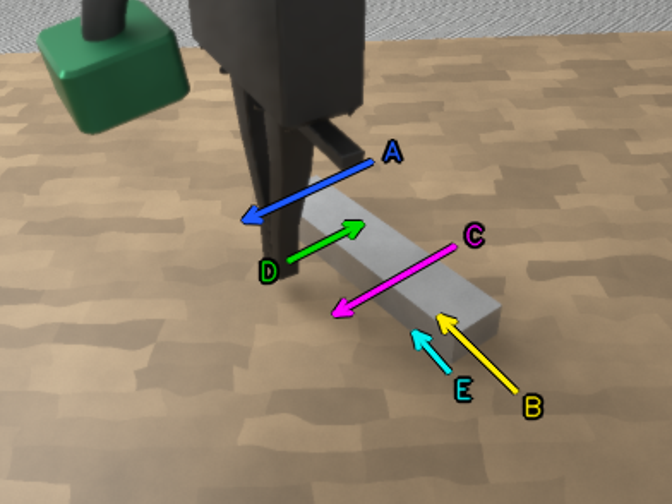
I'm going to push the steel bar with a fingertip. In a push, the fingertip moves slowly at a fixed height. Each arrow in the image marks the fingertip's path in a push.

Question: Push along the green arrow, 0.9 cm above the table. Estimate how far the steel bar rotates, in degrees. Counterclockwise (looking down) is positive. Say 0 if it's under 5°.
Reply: -26
